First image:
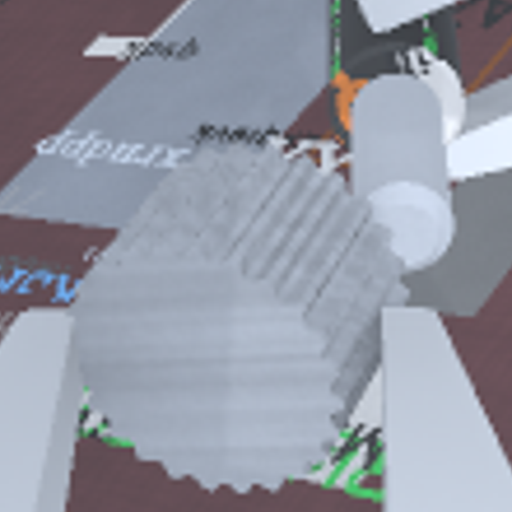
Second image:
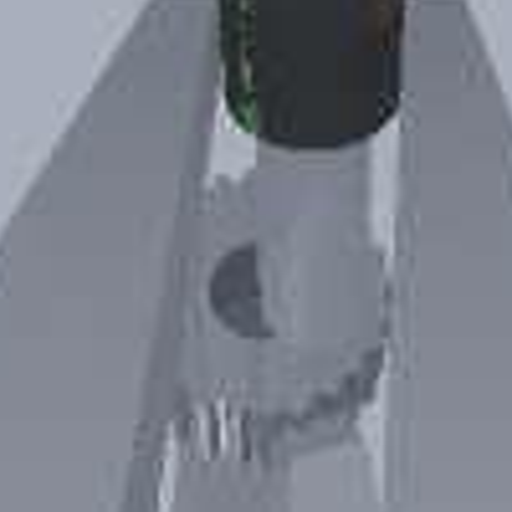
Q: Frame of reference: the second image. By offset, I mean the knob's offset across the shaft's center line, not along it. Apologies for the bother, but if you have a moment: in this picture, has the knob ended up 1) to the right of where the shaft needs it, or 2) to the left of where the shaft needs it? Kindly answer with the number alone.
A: 2
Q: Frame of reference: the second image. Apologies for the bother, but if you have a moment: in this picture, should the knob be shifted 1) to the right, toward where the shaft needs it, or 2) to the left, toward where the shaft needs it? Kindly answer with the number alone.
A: 1
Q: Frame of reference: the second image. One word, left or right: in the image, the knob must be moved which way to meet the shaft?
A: right
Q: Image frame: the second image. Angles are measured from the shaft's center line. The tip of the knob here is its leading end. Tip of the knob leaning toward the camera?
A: Yes
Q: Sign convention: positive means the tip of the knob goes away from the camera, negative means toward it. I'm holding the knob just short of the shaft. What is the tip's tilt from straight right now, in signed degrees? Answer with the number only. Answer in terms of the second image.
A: -21
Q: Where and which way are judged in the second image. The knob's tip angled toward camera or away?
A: toward
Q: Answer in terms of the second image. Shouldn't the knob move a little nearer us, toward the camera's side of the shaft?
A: Yes
